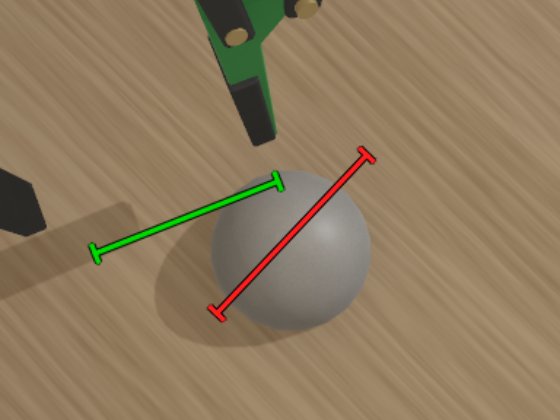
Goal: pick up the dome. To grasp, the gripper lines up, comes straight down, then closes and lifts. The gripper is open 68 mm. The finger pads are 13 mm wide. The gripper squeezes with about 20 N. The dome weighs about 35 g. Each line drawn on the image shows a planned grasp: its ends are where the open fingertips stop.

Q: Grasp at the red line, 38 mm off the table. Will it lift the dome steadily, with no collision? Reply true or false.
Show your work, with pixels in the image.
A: Open fingertips: [216, 313] and [366, 155]
Way in: clear.
Between the pads: nothing. They close 8 mm short of it.
Answer: false
